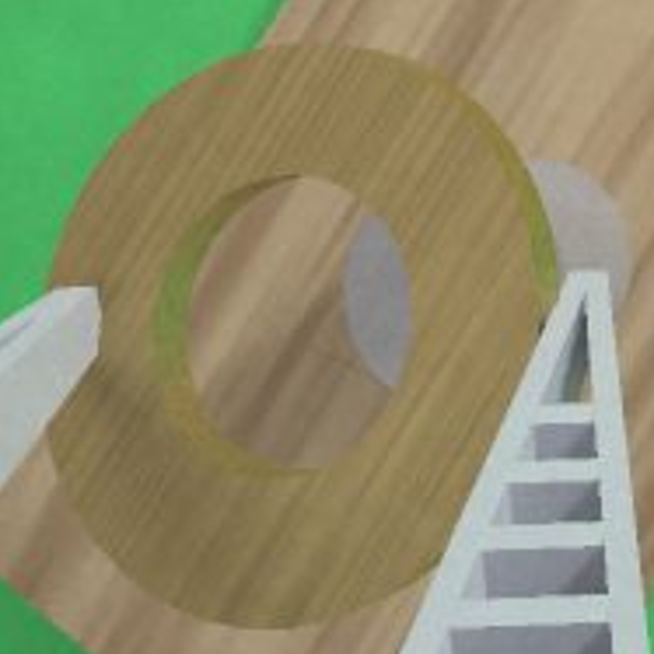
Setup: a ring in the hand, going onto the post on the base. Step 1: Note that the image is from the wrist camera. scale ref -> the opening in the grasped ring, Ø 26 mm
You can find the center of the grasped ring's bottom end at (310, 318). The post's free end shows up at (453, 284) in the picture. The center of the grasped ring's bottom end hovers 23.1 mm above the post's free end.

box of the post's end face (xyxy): [344, 165, 564, 407]
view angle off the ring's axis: 35°
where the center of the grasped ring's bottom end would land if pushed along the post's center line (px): (436, 287)

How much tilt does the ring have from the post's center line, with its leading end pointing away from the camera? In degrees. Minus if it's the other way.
-2

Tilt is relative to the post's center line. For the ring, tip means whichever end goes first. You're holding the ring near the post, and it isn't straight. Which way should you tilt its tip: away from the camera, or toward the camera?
away

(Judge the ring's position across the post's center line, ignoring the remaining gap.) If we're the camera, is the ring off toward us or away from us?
away from us

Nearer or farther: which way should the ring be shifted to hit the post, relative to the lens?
Nearer

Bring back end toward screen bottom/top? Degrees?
Toward screen bottom, 3°
